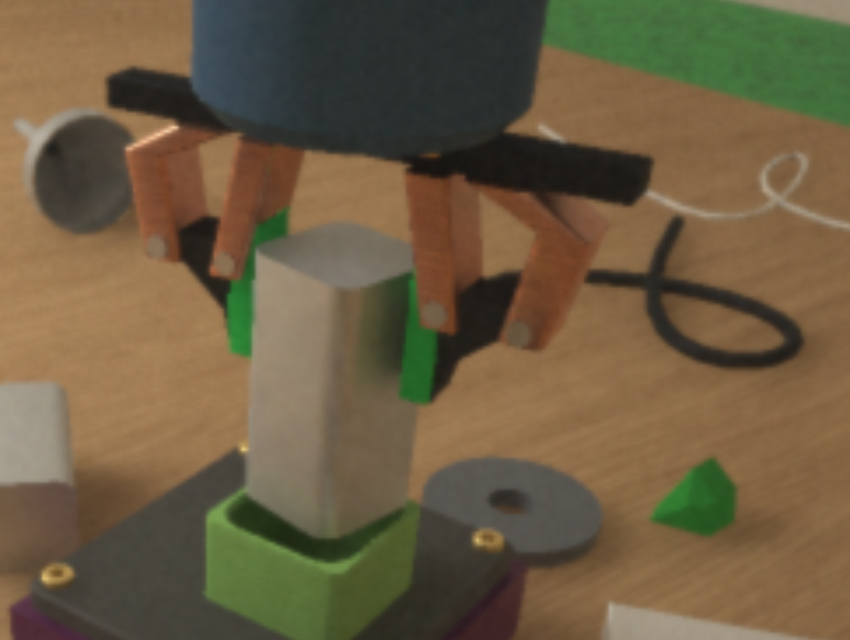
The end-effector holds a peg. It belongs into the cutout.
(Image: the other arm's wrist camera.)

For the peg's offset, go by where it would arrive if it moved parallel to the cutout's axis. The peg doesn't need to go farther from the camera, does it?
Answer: No, it doesn't.

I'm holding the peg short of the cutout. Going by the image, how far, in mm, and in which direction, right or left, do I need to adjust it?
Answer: 2.0 mm, left

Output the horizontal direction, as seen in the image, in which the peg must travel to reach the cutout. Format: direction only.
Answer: left

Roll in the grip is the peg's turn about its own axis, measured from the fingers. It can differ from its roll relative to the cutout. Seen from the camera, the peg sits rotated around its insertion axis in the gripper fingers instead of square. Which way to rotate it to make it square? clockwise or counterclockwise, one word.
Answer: counterclockwise

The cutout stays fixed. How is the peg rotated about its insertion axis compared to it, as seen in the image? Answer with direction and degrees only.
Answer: clockwise 12.4 degrees
